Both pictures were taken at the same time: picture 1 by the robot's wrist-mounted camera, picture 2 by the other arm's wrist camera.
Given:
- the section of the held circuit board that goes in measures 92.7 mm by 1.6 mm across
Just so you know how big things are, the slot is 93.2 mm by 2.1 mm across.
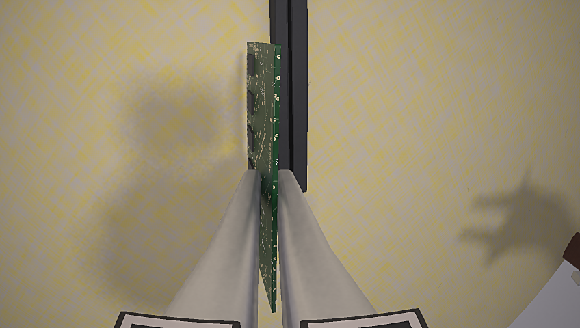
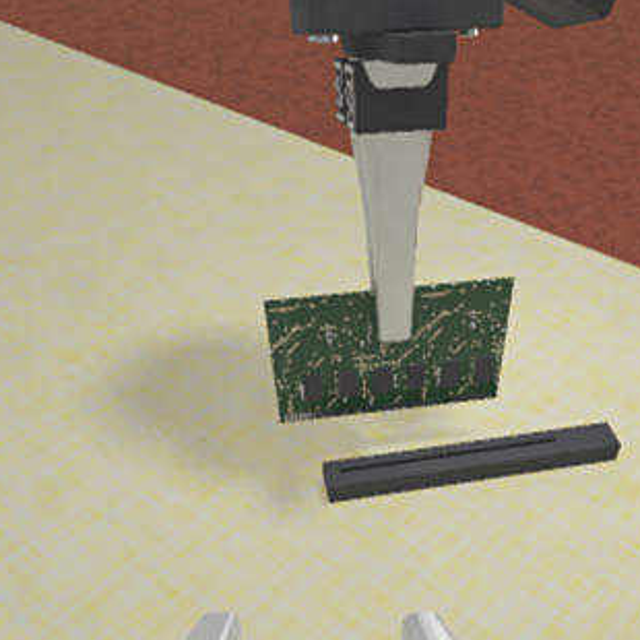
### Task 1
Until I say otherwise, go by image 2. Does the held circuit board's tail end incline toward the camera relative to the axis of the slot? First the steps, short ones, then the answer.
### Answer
Leading end at (389, 410)
30 mm back along its center line: (390, 345)
If it were straight, that would be at (391, 347)
The difference has a component of 2.0 px away from the camera
At about 1.53 px/mm, that's 2.0 / 1.53 = 1.3 mm
Its tail end leans asin(1.3 / 30) = 2° that way, so its leading end points toward the camera
Answer: No

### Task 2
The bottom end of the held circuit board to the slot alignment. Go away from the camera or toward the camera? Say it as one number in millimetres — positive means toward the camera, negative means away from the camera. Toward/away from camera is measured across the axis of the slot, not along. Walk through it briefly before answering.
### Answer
Image 2: leading end at (389, 410), slot at (450, 454)
Image 1: leading end at (249, 148), slot at (290, 94)
Let g be the gap along the axis, d the offset away from image 2's camera, and s the offset to the right in image 2
s ≈ -26.8 mm
In image 2 it looks 15.4 mm out along the axis: 0.75 g + 0.66 d + 0.04 s = 15.4
In image 1 it looks -4.4 mm out along the axis: 0.35 g - 0.91 d - 0.23 s = -4.4
Solving: g = 8.8 mm, d = 15.0 mm
Answer: 15.0

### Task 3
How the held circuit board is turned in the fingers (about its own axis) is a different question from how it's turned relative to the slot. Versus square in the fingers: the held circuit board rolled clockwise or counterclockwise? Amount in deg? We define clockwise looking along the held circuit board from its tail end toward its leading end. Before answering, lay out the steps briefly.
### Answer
Across its leading end, its midline runs from (285, 421) to (490, 398)
Square in the fingers, that would run from (285, 422) to (490, 398)
So it's rolled about 0°
Answer: 0 degrees

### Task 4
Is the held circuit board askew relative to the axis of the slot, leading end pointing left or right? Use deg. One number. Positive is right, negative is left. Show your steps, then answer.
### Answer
Leading end at (389, 410)
30 mm back along its center line: (390, 345)
If it were straight, that would be at (391, 347)
The difference has a component of 1.8 px left
At about 2.58 px/mm, that's 1.8 / 2.58 = 0.7 mm
Its tail end leans asin(0.7 / 30) = 1° that way, so its leading end points right
Answer: 1

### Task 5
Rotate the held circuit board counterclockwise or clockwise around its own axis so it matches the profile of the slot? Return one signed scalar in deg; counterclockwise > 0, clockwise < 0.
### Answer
3

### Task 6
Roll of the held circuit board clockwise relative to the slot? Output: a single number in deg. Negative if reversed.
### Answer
3
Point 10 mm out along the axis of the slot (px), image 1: (297, 98)
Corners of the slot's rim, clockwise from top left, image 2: (344, 467), (550, 438), (552, 441), (345, 471)
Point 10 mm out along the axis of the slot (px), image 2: (452, 435)
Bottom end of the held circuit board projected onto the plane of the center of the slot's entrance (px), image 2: (389, 426)
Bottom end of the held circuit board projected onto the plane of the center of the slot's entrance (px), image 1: (245, 142)
